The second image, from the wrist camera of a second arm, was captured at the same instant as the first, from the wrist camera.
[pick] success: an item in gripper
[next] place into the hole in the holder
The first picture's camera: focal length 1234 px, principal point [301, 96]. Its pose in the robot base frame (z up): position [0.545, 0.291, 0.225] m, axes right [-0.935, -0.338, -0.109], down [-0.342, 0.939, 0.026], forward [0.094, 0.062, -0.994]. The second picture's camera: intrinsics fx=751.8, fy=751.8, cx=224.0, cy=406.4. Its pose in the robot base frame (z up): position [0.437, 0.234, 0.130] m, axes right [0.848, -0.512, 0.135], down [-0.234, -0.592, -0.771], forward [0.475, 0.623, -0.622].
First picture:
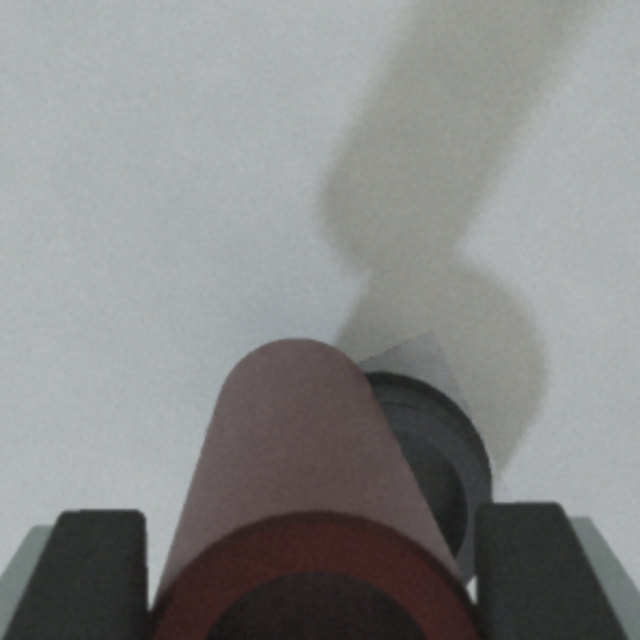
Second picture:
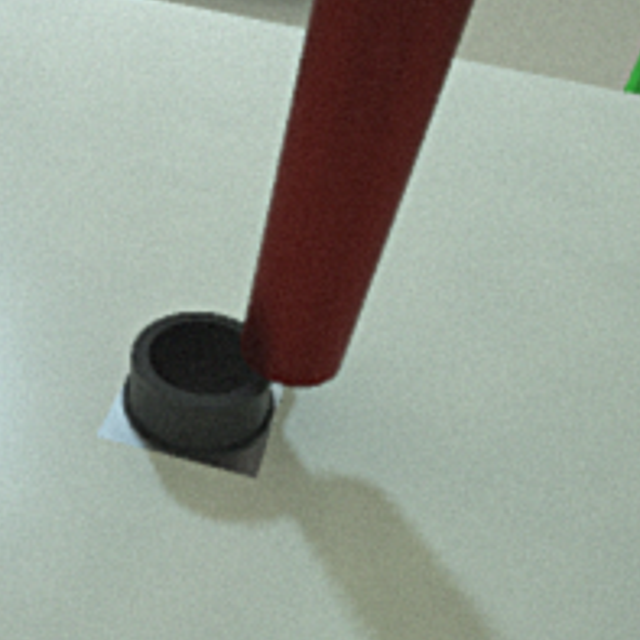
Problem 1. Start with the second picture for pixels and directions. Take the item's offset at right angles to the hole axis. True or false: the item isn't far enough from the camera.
False
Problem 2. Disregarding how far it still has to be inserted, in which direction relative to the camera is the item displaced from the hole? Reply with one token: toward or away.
away
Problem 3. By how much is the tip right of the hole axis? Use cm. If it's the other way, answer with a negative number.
+2.2
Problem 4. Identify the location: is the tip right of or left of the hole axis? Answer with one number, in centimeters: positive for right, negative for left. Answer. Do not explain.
+2.2
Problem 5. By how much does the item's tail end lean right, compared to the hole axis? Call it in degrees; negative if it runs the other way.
+2
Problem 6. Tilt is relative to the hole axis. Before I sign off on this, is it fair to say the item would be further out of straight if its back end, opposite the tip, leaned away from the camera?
No
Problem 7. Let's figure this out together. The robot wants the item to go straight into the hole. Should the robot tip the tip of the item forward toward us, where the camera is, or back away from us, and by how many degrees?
Forward toward us, 3 degrees.
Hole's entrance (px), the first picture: [382, 513]
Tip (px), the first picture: [296, 419]
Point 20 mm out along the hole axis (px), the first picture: [391, 555]
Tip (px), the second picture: [291, 349]
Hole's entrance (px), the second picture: [203, 356]
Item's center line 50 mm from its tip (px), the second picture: [341, 177]
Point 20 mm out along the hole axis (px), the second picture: [211, 293]
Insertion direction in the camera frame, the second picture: [-0.11, 0.70, 0.71]
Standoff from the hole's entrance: 0.4 cm
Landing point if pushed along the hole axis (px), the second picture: [288, 361]
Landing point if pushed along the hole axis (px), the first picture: [296, 414]
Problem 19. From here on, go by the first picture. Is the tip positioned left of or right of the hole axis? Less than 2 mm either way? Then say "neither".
Left
